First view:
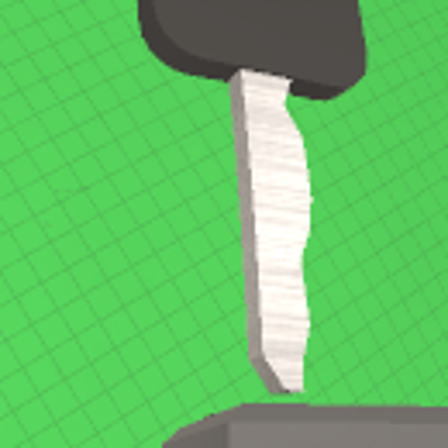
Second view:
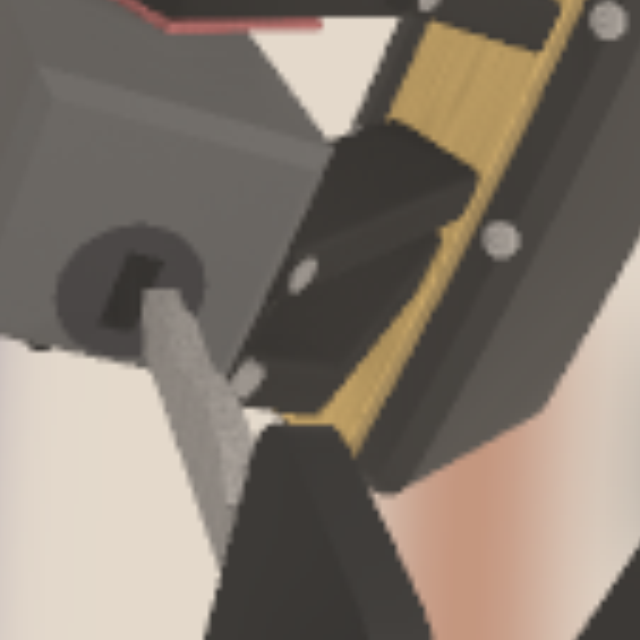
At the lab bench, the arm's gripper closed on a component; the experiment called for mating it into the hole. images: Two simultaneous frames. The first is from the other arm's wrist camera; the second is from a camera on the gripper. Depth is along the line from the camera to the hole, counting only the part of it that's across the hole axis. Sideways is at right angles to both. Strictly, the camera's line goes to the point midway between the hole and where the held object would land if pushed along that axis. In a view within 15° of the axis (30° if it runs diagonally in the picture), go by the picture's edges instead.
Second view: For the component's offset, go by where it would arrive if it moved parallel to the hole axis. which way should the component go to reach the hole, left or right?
left
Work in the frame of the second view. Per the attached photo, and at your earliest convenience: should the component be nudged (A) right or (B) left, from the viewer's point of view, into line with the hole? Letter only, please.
B
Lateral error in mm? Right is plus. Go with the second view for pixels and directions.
1.9 mm
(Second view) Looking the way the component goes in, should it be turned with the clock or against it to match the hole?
With it
